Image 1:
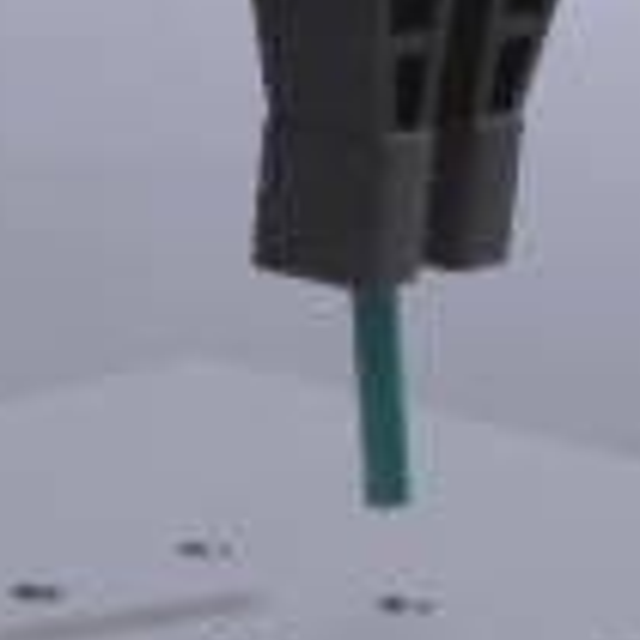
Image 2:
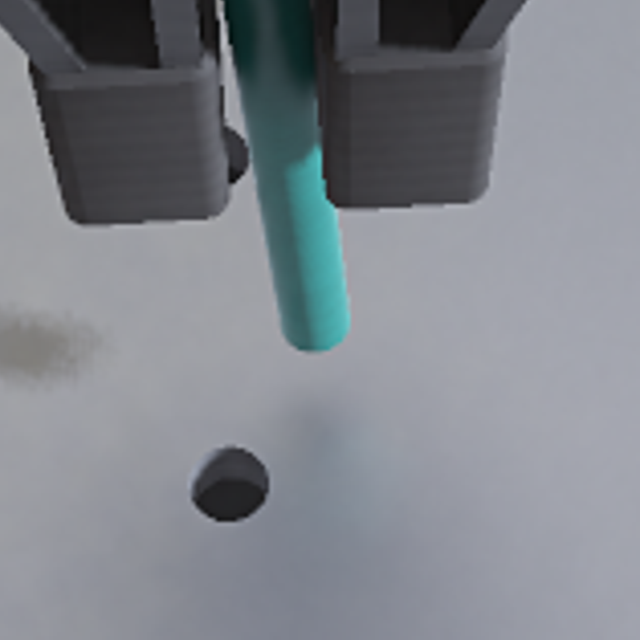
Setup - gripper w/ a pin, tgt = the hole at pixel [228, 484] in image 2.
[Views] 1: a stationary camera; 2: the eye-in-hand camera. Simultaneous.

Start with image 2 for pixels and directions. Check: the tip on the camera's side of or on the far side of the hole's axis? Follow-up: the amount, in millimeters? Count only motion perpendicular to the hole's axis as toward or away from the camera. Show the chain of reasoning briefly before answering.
Image 2: tip at (315, 324), hole at (228, 484)
Image 1: tip at (388, 504), hole at (404, 605)
Let g be the gap along the axis, d the offset away from image 2's camera, and s the offset to the right in image 2
s ≈ 6.6 mm
In image 2 it looks 9.6 mm out along the axis: 0.37 g + 0.93 d - 0.06 s = 9.6
In image 1 it looks 10.2 mm out along the axis: 0.96 g + 0.17 d + 0.23 s = 10.2
Solving: g = 7.7 mm, d = 7.7 mm
Answer: 7.7 mm to the far side

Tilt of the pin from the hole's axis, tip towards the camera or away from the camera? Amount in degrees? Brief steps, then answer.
If it were straight, the pin would be seen about 26° from end-on
It's seen about 33° from end-on
Its tail end leans 33 - 26 = 7° away from the camera, so its tip points towards the camera
Answer: 7 deg towards

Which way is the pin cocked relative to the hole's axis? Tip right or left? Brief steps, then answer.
Tip at (315, 324)
30 mm back along its center line: (269, 22)
If it were straight, that would be at (308, 76)
The difference has a component of 34.8 px left
At about 18.83 px/mm, that's 34.8 / 18.83 = 1.8 mm
Its tail end leans asin(1.8 / 30) = 3° that way, so its tip points right
Answer: right
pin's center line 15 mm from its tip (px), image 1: (379, 359)
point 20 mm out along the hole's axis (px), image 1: (421, 411)
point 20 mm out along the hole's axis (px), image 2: (212, 359)
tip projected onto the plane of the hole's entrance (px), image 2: (316, 373)
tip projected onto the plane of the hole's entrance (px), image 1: (382, 576)
